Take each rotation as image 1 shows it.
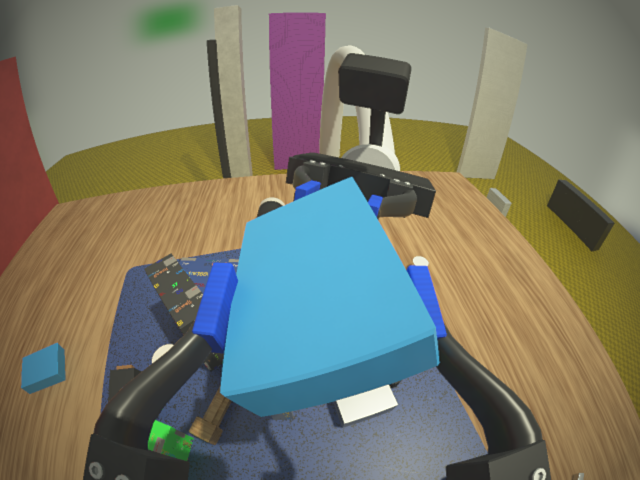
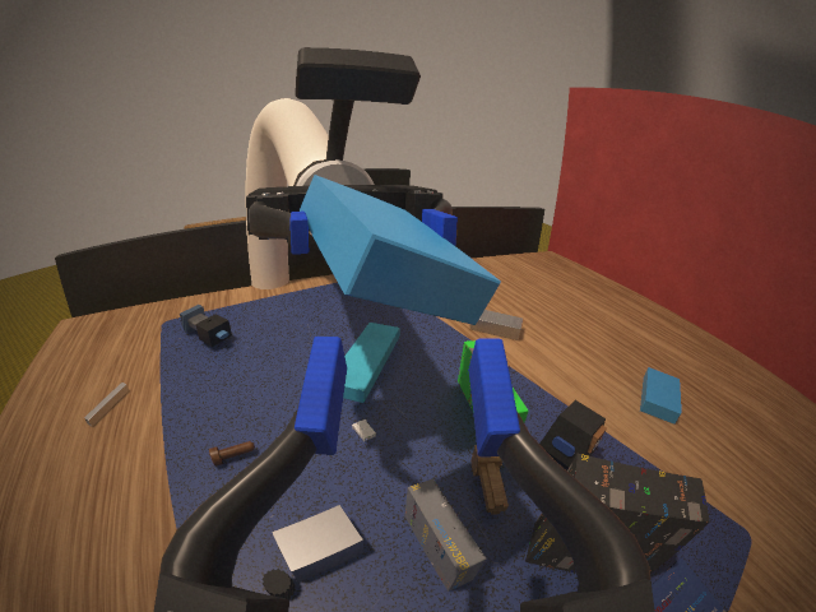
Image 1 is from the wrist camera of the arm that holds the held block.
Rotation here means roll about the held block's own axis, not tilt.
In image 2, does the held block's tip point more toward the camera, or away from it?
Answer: toward
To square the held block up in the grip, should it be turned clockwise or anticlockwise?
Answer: clockwise
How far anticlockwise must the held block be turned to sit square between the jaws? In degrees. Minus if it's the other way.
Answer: -23
